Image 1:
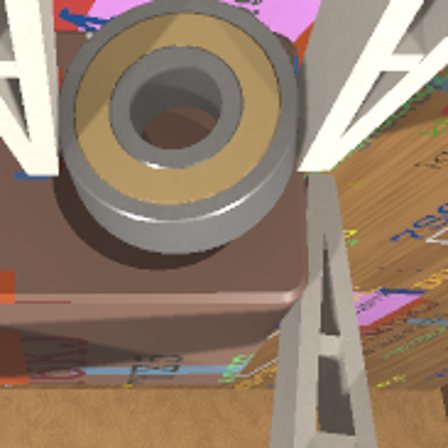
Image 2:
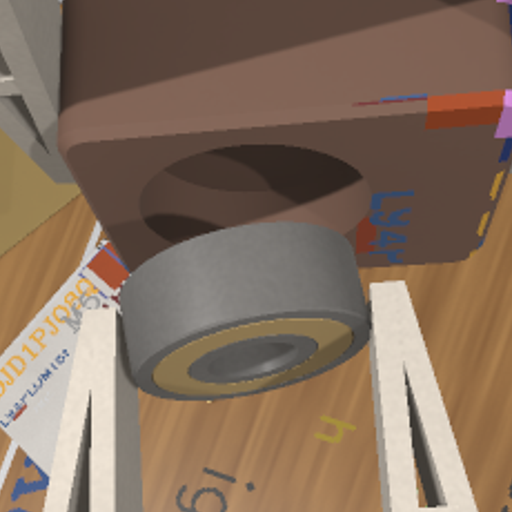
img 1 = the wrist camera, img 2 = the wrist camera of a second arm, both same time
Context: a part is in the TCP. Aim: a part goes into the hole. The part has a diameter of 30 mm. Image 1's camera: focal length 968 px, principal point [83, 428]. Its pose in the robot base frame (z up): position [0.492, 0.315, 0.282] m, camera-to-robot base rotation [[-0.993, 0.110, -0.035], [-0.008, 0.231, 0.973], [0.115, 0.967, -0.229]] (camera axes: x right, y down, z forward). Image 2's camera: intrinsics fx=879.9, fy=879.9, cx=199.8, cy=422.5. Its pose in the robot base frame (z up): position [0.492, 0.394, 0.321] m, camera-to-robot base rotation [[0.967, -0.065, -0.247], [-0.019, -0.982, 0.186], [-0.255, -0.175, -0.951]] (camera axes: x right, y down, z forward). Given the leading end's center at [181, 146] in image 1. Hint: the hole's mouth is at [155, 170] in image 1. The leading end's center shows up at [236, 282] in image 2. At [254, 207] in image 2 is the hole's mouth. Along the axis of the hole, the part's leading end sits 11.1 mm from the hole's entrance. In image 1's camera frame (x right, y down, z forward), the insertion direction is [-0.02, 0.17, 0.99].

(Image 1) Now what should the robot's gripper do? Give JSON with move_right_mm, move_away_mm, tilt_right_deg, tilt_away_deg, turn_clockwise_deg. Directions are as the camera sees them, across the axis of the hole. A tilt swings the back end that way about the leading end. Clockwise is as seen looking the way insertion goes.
{"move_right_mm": -2.7, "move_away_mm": 1.1, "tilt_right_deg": 10, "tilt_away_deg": 2, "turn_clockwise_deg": 0}
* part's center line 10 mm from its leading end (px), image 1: [175, 109]
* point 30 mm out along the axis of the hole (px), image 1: [179, 56]
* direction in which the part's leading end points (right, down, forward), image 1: [0.17, 0.17, 0.97]
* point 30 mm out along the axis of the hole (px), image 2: [258, 430]
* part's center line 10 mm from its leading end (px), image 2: [251, 355]
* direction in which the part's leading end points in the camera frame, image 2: [-0.18, -0.95, 0.26]
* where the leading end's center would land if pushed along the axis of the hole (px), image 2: [235, 203]
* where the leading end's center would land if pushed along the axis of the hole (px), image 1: [172, 181]
